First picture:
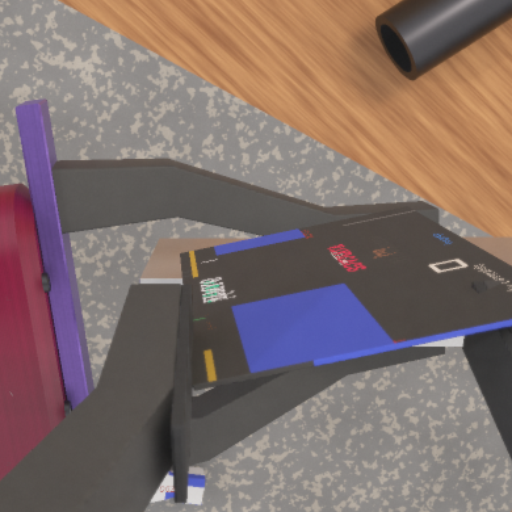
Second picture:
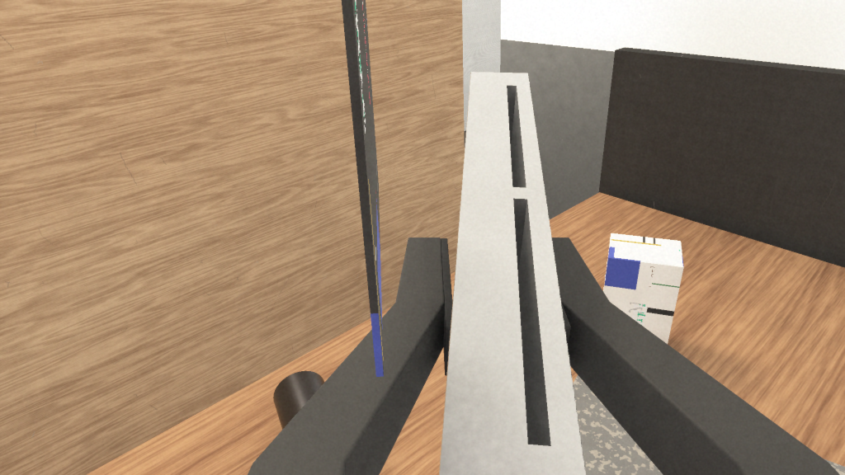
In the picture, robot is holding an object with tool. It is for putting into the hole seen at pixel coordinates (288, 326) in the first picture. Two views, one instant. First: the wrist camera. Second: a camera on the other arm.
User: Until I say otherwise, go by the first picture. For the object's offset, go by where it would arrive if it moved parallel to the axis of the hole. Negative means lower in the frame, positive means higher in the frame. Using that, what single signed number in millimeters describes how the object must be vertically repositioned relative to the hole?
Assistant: -24.9 mm
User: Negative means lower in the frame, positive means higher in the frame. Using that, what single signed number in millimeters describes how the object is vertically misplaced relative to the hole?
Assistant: +24.9 mm
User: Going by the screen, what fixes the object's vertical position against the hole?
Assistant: Bring it lower
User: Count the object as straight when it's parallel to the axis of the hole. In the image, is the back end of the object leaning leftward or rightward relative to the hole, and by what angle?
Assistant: Rightward, 5.8°
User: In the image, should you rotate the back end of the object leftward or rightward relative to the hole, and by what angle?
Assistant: Leftward, 5.8°
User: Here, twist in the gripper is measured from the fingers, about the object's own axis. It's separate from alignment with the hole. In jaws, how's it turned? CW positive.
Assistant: -10.4°
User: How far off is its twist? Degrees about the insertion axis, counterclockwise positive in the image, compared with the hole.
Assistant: +10.4
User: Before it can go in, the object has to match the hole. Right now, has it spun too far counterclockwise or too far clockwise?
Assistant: counterclockwise
